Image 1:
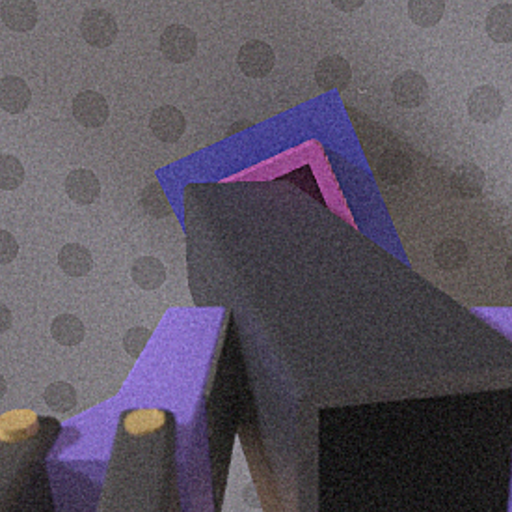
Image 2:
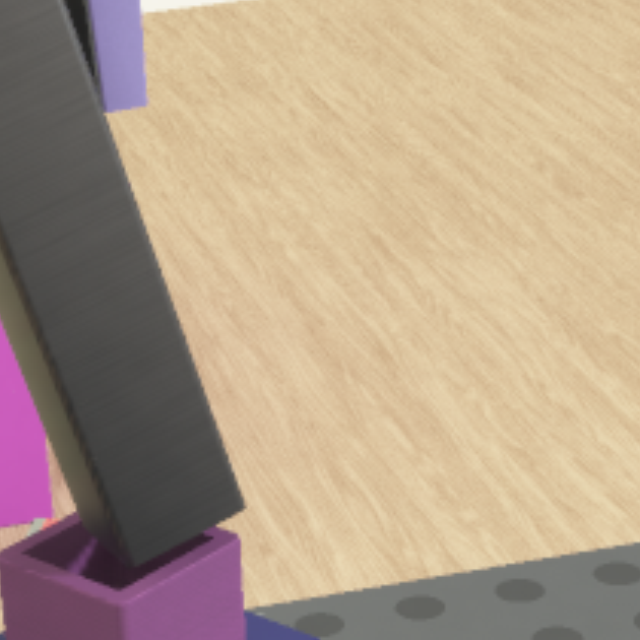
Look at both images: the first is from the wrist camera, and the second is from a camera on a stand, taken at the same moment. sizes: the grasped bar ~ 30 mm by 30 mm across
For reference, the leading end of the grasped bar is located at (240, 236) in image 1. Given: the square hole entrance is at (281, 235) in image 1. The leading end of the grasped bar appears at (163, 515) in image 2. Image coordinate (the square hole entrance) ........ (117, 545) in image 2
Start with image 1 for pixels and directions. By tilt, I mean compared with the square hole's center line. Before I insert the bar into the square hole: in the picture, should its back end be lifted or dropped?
Lifted
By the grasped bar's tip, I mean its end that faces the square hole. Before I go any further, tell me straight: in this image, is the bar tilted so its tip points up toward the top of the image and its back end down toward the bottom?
Yes
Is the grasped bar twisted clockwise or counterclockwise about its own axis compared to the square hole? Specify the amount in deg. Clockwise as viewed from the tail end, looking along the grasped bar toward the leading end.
clockwise, 24°
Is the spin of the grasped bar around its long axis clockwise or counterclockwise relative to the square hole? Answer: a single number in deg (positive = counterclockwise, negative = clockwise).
-24
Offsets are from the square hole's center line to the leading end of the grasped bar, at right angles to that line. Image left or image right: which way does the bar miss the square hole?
Image left
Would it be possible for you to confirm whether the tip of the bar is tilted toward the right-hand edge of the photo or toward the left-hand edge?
It is tilted toward the left-hand edge.
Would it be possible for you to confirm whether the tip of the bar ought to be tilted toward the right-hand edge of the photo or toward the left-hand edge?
It ought to be tilted toward the right-hand edge.
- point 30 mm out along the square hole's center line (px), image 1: (275, 255)
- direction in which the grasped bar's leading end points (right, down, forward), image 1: [-0.26, -0.31, 0.92]
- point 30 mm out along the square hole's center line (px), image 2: (106, 421)
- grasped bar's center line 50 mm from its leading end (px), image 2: (88, 319)
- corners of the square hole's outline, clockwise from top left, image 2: (20, 552), (115, 502), (215, 537), (119, 591)
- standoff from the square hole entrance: 4.7 mm
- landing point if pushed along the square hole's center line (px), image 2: (164, 534)
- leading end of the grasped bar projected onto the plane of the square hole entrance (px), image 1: (242, 233)
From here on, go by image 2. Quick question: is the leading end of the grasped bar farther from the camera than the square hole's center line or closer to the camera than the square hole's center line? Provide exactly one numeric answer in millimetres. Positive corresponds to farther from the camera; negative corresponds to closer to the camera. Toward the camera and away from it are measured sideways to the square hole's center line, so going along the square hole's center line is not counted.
3.3
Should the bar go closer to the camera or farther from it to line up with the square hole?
Closer
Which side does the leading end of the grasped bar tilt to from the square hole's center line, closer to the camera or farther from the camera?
farther
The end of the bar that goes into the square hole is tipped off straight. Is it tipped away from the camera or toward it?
away
